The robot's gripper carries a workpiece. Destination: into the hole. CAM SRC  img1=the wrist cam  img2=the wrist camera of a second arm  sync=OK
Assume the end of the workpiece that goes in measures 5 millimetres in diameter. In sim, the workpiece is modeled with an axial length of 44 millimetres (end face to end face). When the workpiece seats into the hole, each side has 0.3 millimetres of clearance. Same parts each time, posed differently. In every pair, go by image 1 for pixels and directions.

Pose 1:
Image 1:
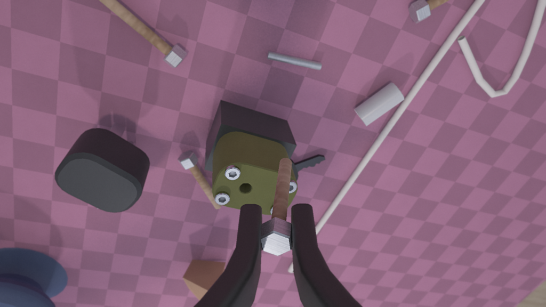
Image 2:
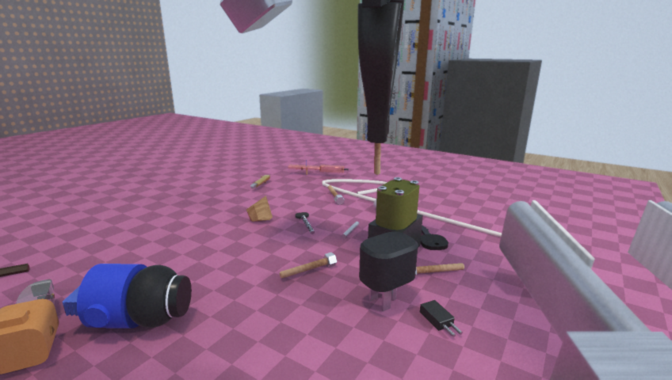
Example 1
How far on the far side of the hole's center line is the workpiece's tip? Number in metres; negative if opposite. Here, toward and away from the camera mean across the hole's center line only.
-0.0136
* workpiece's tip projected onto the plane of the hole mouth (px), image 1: [283, 154]

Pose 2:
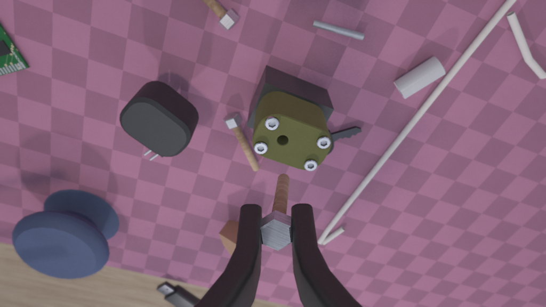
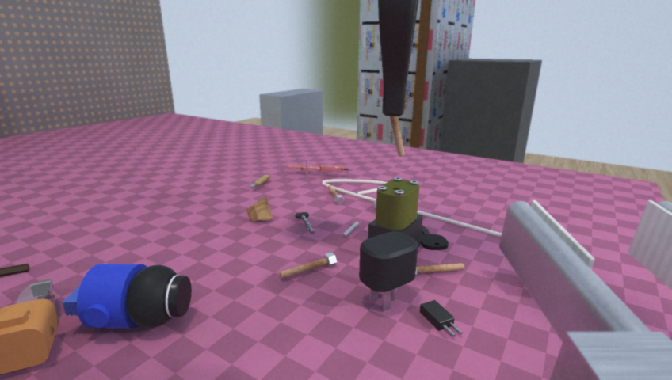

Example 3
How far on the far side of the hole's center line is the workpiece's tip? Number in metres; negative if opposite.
0.0029
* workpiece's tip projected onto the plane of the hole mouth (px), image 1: [282, 145]

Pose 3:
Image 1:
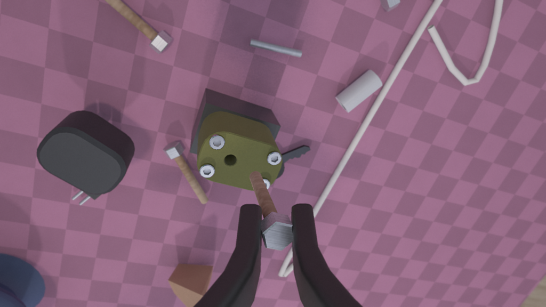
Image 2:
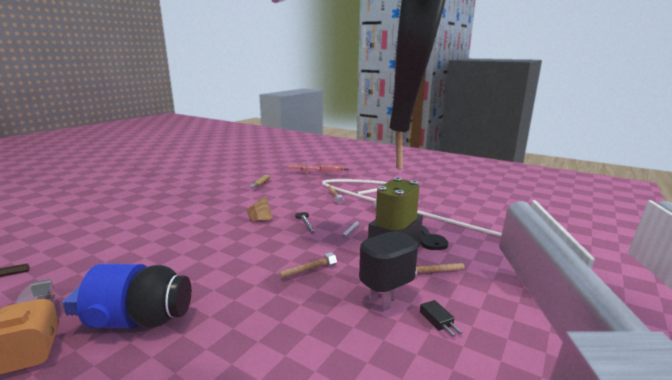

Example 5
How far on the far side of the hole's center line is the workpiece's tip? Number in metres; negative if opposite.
0.0028
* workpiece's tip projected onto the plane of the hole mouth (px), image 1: [251, 161]

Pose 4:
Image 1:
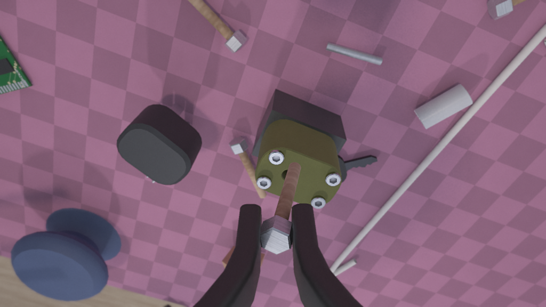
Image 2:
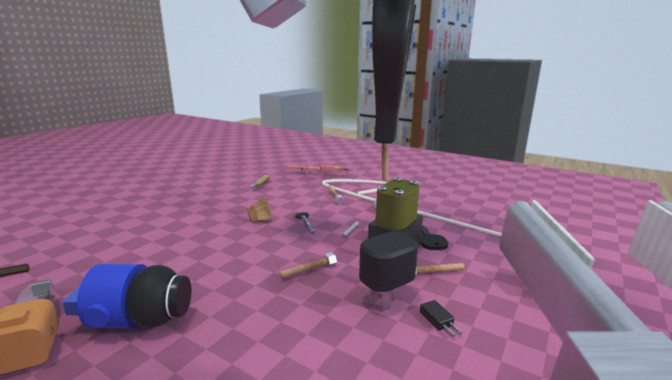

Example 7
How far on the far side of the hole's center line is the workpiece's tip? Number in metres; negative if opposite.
-0.0085
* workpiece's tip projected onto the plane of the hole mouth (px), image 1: [295, 159]

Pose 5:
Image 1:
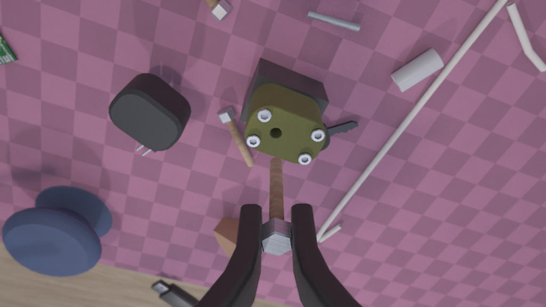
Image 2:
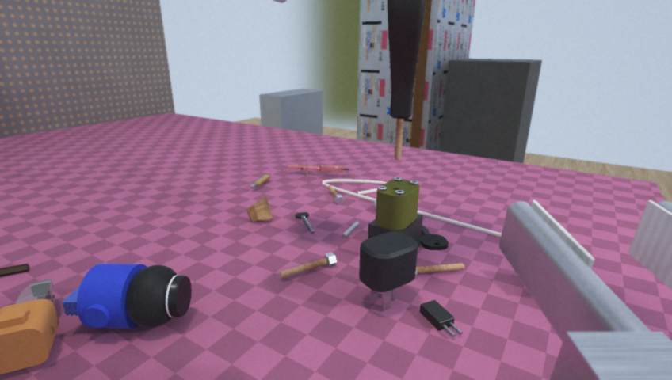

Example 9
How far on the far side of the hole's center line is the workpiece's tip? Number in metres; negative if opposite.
0.0000
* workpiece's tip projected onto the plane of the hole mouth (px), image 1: [275, 133]
